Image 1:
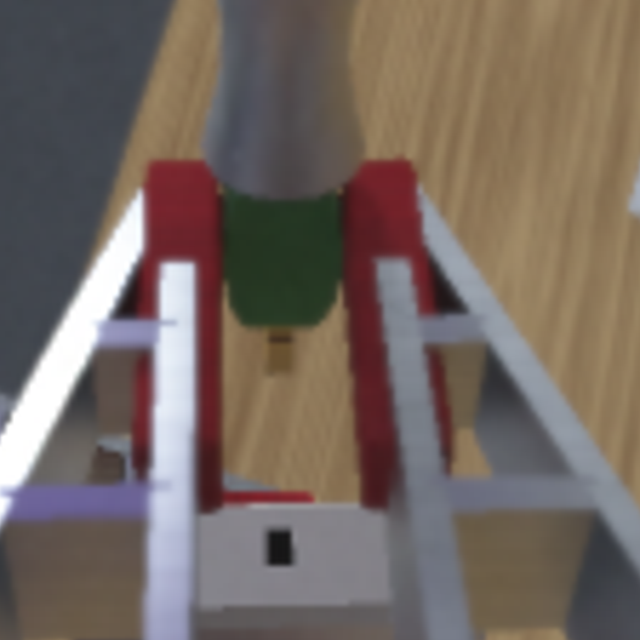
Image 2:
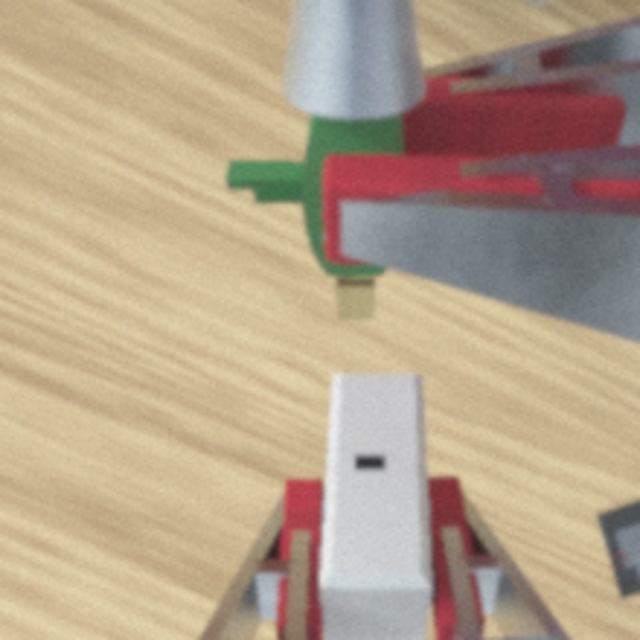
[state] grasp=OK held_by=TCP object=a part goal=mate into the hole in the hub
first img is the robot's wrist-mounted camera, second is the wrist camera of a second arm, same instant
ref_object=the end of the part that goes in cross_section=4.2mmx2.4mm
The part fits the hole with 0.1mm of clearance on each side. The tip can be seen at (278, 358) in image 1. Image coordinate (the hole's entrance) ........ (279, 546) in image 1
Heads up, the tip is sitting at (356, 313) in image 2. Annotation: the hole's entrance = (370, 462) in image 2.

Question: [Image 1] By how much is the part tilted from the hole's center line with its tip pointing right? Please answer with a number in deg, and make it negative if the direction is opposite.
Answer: 0
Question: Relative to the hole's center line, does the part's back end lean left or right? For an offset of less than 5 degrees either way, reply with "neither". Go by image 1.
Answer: neither
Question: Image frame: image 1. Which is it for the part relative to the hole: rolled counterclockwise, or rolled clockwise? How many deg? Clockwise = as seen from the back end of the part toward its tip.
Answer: Hard to tell from this view: somewhere between 11 degrees clockwise and 20 degrees counterclockwise. A closer look or another angle would help.
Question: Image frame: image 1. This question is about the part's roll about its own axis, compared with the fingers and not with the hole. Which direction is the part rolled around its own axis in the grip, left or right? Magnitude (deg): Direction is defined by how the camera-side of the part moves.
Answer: Unclear from this view: probably between 7 degrees left and 24 degrees right. A closer look or another angle would help.
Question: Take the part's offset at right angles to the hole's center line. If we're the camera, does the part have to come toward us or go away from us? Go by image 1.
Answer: toward us
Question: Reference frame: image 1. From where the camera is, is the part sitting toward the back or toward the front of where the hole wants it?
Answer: back
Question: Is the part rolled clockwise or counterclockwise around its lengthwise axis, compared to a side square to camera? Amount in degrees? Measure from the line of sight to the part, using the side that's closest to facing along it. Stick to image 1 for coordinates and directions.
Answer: Can't tell exactly from this view: probably between 25 degrees clockwise and 13 degrees counterclockwise. I'd look again from closer, or from another side.
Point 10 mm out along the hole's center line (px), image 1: (280, 484)
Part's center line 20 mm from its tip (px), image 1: (282, 187)
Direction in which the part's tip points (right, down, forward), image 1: [-0.03, 0.72, 0.70]
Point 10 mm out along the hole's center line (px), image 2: (370, 411)
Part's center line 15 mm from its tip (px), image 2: (354, 188)
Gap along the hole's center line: 26 mm
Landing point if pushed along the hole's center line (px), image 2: (357, 464)
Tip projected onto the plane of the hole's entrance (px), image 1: (273, 531)
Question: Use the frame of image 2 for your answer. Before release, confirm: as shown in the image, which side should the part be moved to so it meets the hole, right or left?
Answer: Right
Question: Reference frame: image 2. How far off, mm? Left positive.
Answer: 2 mm
